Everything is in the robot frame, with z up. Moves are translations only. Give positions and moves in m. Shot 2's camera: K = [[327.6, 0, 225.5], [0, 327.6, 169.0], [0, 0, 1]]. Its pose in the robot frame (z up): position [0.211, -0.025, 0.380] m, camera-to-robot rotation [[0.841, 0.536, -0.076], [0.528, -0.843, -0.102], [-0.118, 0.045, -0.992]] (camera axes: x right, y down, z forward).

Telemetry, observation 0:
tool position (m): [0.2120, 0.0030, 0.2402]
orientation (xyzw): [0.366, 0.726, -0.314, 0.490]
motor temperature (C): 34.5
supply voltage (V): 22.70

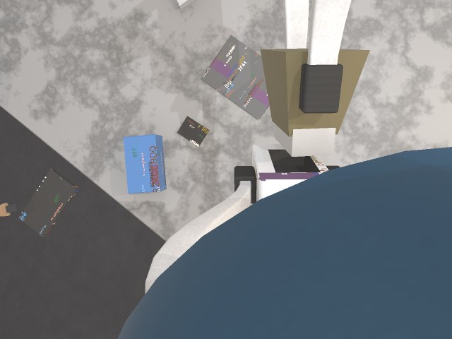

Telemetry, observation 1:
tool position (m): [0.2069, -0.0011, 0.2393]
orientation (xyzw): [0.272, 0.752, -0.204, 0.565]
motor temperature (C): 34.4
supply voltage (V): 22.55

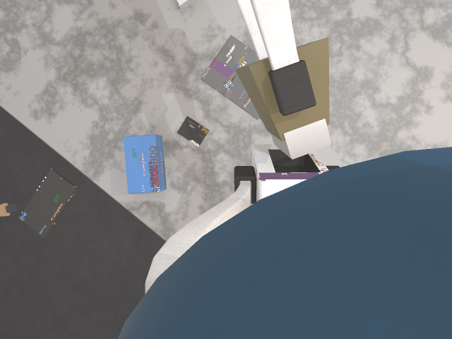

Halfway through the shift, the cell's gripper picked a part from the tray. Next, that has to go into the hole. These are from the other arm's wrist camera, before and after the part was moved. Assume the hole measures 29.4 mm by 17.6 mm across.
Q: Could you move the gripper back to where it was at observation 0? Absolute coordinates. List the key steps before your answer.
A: Now at [0.2069, -0.0011, 0.2393]
Move by [0.0051, 0.0041, 0.0009]
x: 0.2069 + 0.0051 = 0.2120
y: -0.0011 + 0.0041 = 0.0030
z: 0.2393 + 0.0009 = 0.2402
=> [0.2120, 0.0030, 0.2402]
